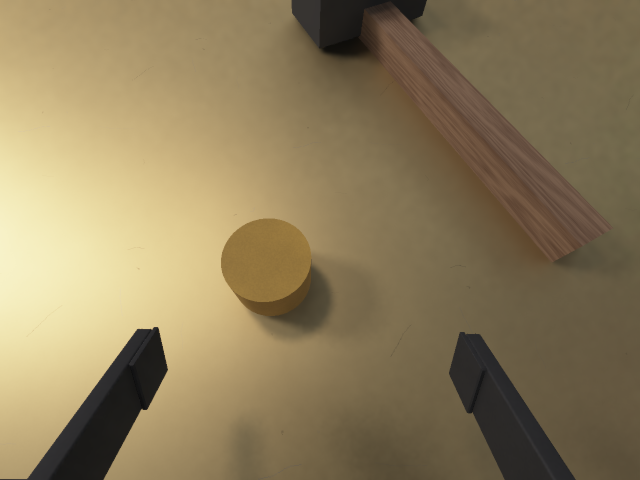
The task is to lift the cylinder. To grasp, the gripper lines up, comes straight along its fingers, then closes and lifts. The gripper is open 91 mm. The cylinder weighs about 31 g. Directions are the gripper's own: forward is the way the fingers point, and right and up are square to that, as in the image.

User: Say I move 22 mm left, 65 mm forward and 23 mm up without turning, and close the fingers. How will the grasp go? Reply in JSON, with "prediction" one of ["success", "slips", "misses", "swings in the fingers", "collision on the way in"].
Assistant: {"prediction": "slips"}
